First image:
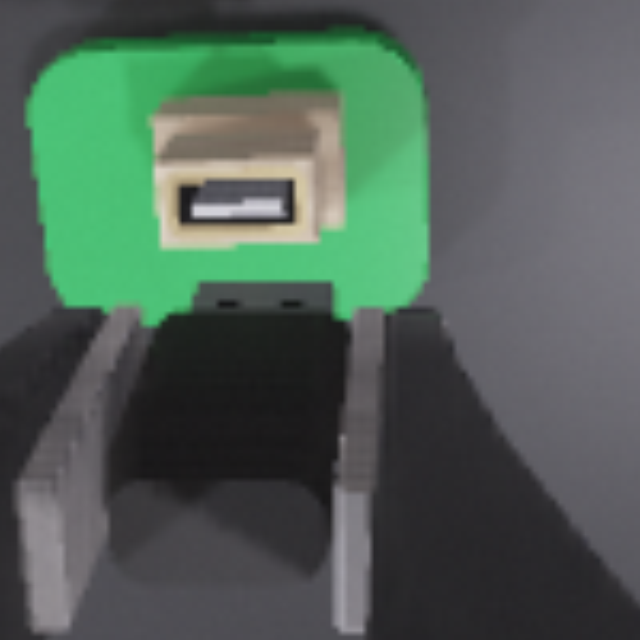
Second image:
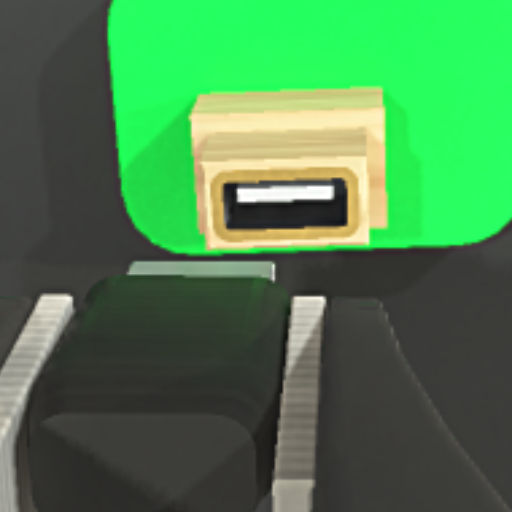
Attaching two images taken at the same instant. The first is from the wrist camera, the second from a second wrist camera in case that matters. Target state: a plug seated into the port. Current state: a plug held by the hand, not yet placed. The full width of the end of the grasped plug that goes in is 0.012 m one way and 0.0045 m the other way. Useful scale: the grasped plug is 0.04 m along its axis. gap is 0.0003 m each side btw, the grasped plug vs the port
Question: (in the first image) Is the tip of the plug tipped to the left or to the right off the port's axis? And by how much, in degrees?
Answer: Left, 1 degree
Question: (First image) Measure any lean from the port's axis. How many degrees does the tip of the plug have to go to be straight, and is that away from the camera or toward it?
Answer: 2°, away from the camera
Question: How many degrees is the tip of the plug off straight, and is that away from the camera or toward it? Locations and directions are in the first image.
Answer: 2°, toward the camera
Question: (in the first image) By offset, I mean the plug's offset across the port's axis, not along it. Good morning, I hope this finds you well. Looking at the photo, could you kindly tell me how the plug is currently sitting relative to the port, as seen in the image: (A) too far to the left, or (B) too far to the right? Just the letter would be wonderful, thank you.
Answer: B
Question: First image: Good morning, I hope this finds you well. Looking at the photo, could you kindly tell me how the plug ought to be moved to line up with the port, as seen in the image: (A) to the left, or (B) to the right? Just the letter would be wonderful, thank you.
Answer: A
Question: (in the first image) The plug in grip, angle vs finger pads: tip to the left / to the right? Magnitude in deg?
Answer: 0 degrees
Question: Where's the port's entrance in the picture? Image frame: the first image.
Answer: (236, 203)
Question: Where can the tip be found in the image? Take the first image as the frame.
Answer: (266, 304)
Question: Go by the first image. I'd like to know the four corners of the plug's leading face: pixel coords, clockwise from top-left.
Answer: (196, 280), (334, 280), (335, 328), (199, 328)
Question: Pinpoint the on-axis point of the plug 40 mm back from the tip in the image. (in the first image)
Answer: (216, 532)
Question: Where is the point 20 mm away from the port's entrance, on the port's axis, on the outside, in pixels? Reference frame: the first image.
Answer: (213, 260)
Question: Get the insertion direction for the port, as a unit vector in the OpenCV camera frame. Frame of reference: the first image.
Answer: [0.02, -0.37, 0.93]
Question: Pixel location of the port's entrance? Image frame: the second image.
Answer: (285, 204)
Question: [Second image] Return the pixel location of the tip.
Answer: (204, 286)
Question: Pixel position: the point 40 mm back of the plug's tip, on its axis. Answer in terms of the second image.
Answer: (143, 472)
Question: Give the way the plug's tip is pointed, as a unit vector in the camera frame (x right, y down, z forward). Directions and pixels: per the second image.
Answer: [0.02, -0.33, 0.94]
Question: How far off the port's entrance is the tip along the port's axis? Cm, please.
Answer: 2.93 cm
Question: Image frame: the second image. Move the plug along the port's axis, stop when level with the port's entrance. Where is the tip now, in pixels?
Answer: (228, 193)
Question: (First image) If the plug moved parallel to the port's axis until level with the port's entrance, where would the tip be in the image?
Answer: (290, 214)
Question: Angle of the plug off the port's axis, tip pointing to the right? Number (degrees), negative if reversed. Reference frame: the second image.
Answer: 1
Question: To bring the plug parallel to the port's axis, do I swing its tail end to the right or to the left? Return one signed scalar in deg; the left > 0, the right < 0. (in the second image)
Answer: -1
